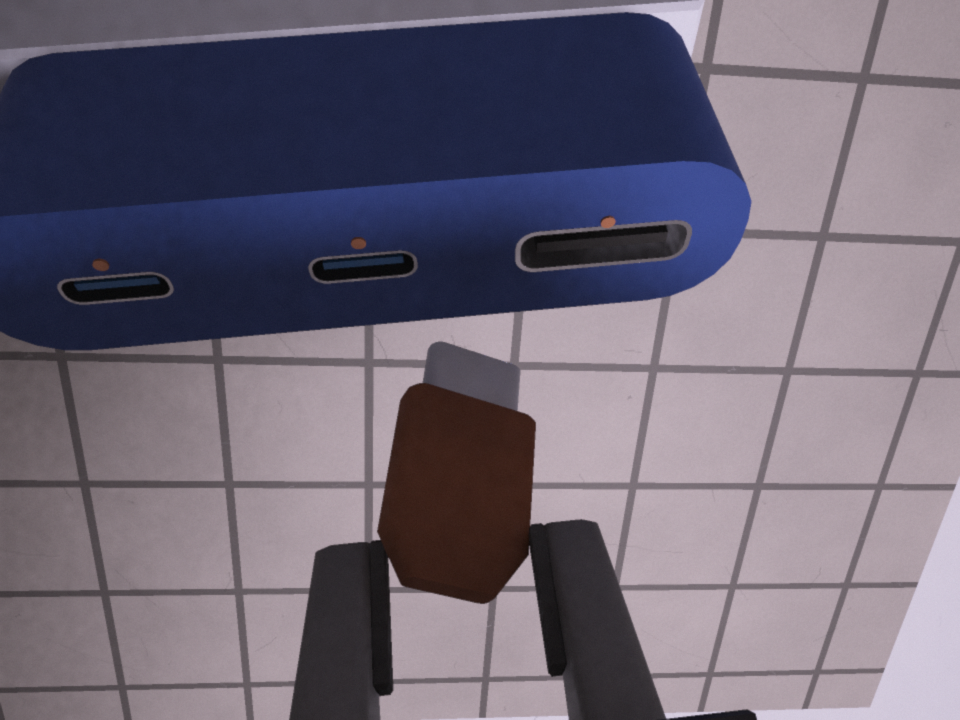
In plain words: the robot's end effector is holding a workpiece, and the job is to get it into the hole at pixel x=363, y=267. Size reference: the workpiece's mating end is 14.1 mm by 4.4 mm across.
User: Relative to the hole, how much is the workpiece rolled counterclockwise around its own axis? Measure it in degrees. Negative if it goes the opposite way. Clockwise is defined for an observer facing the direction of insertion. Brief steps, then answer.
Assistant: Across its tip, its midline runs from (429, 345) to (518, 374)
Matched to the hole, that would run from (426, 356) to (523, 363)
So it's rolled about 24° clockwise
Final answer: -24

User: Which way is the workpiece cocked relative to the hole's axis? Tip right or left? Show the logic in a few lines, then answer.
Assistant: Tip at (474, 360)
30 mm back along its center line: (451, 558)
If it were straight, that would be at (498, 557)
The difference has a component of 46.8 px left
At about 8.09 px/mm, that's 46.8 / 8.09 = 5.8 mm
Its back end leans asin(5.8 / 30) = 11° that way, so its tip points right
Final answer: right

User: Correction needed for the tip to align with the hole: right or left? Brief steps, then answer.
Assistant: Tip at (474, 360), hole at (363, 267)
Gap along the axis ≈ 10.5 mm
Pushed straight in, it lands at (467, 304)
Its miss has a component of 101.0 px right
Scale that way ≈ 6.8 px/mm
Offset = 101.0 / 6.8 = 14.9 mm
Final answer: left

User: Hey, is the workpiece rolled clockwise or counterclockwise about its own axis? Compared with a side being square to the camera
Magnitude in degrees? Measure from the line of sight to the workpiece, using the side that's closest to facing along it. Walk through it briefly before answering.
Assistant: Across its tip, its midline runs from (429, 345) to (518, 374)
Square to the camera, that would run from (426, 354) to (522, 365)
So it's rolled about 19° clockwise
Final answer: 19 deg clockwise

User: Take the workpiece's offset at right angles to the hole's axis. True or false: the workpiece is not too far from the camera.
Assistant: False

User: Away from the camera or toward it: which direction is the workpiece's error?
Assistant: Away from the camera.

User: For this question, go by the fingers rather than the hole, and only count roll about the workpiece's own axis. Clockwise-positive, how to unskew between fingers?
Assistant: -24°
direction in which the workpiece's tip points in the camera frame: [0.09, -0.82, 0.57]
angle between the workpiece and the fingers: 11 deg
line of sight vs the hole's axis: 48 deg
